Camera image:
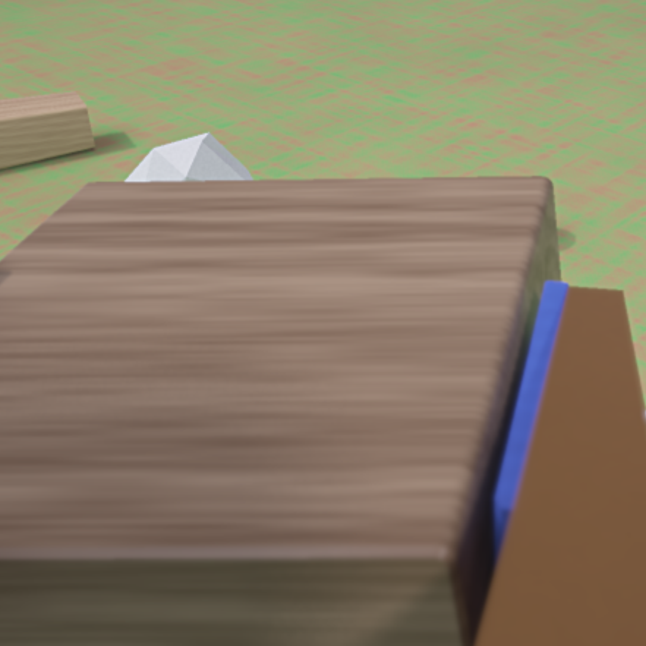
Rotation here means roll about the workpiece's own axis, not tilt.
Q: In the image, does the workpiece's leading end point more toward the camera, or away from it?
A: Away
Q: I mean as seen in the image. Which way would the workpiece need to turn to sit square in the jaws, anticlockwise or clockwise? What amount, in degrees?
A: 6° clockwise
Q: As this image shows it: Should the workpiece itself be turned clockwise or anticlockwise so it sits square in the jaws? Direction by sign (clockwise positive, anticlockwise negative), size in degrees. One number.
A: 6
